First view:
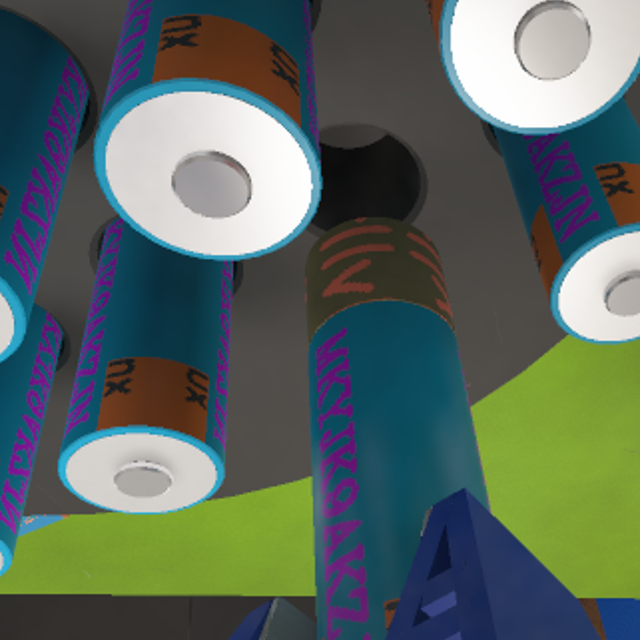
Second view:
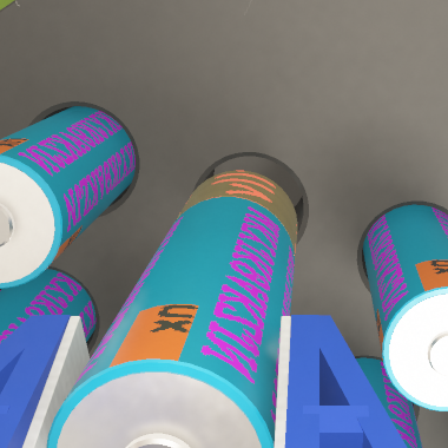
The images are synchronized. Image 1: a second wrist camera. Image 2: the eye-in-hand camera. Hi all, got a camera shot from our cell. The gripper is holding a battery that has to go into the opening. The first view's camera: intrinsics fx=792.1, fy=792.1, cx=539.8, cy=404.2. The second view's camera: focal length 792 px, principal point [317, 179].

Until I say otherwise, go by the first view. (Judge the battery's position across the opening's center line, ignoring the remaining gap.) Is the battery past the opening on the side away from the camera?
Yes
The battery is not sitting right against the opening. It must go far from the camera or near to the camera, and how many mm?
Near to the camera, by 1.5 mm.
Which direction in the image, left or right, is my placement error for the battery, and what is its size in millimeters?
Right, 1.3 mm
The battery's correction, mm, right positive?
-1.3 mm
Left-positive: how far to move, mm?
1.3 mm
